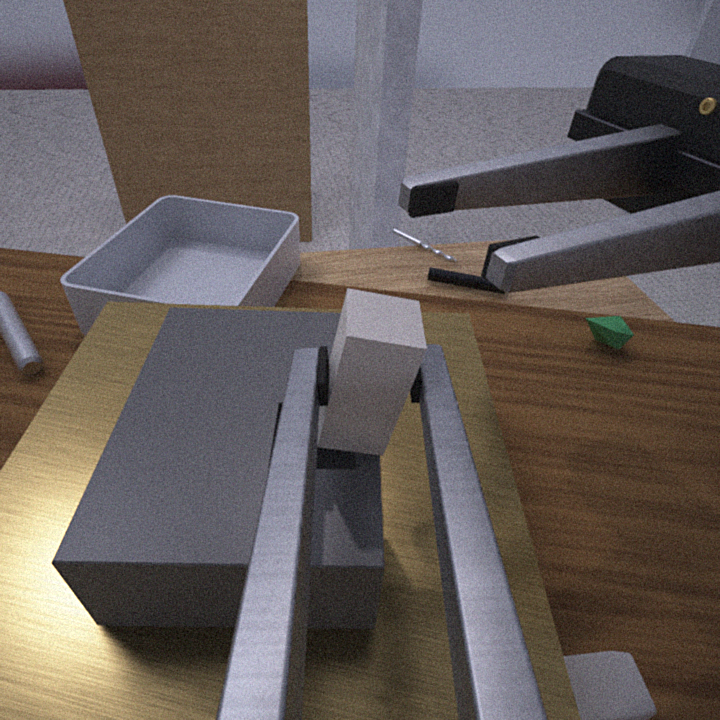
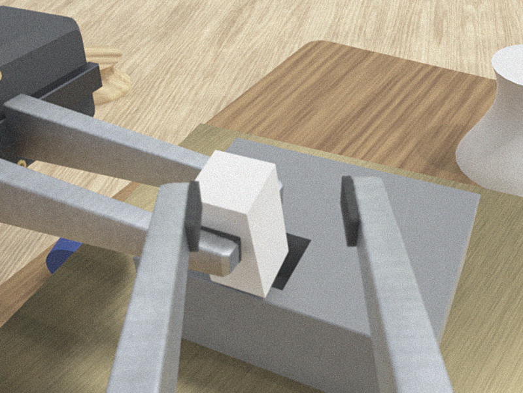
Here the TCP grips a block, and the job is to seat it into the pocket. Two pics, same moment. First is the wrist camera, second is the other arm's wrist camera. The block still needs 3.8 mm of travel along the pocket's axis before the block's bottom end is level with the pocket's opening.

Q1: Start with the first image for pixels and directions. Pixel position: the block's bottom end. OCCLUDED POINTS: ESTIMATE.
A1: [350, 425]
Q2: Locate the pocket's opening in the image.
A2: [316, 434]
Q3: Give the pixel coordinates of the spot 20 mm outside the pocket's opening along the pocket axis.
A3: [315, 384]
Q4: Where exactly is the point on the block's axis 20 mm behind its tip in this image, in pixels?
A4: [366, 375]
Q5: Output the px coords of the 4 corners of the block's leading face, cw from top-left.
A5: [320, 397], [380, 406], [383, 455], [317, 447]
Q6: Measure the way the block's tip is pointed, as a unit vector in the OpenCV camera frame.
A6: [-0.22, 0.73, 0.65]
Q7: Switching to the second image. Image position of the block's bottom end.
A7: [250, 265]
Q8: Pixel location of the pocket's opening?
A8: [263, 253]
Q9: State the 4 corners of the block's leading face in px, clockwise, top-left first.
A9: [236, 236], [288, 251], [265, 298], [211, 280]
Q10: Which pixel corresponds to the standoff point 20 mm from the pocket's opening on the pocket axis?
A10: [260, 207]
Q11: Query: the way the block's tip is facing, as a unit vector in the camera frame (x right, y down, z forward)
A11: [0.12, 0.66, 0.74]
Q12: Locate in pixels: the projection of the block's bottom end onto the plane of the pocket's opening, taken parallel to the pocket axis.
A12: [251, 274]
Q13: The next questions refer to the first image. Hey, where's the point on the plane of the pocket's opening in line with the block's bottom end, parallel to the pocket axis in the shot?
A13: [350, 434]
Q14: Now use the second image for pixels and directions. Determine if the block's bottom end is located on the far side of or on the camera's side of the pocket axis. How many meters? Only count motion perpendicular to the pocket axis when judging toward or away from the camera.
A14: 0.0086 m to the camera's side
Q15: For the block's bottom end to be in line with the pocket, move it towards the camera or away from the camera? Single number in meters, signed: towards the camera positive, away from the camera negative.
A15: -0.0086
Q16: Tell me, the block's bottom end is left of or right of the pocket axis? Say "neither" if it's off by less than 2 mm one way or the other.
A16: left
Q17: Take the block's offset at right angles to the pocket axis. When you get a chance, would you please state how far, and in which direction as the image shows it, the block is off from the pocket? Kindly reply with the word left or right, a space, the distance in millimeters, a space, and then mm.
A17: left 4.4 mm
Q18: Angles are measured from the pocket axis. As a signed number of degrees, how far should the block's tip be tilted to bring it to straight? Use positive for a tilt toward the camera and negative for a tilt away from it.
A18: +9°
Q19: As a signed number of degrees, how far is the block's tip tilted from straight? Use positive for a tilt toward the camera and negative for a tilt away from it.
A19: -9°
